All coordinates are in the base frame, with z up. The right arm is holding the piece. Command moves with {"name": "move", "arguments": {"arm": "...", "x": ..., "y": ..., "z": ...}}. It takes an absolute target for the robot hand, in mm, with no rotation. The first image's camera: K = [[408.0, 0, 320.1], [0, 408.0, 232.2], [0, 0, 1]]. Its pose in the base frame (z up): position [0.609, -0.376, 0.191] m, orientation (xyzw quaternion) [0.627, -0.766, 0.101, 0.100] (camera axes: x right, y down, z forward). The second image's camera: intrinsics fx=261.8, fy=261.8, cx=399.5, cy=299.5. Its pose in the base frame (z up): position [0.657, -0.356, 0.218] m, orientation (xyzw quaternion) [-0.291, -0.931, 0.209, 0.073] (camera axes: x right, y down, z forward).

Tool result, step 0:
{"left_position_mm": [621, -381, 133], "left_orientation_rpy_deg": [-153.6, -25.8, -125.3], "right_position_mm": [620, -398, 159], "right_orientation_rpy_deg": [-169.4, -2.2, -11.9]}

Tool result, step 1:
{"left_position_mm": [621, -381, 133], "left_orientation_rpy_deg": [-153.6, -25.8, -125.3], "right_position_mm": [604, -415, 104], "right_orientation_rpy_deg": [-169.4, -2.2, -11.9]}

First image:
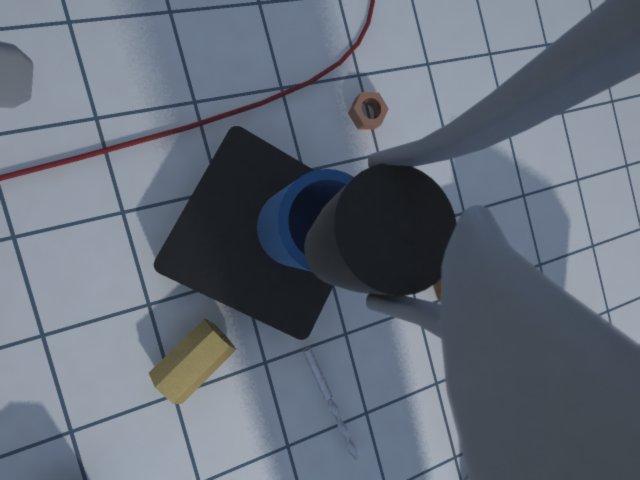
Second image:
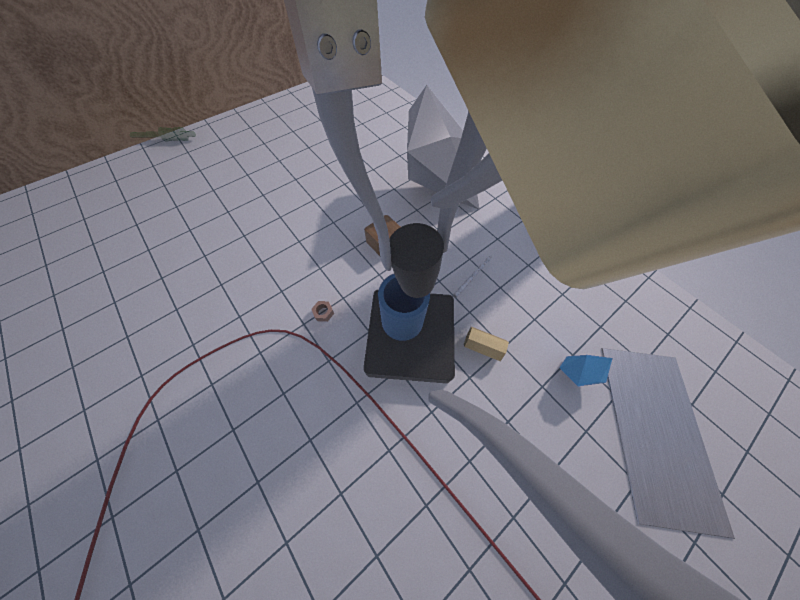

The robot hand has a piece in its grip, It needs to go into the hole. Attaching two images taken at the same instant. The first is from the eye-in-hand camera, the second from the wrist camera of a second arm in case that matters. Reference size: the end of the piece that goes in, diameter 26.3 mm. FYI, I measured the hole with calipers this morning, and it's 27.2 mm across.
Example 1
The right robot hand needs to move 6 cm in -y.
{"name": "move", "arguments": {"arm": "right", "x": 604, "y": -475, "z": 104}}
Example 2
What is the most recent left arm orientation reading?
[-153.6, -25.8, -125.3]
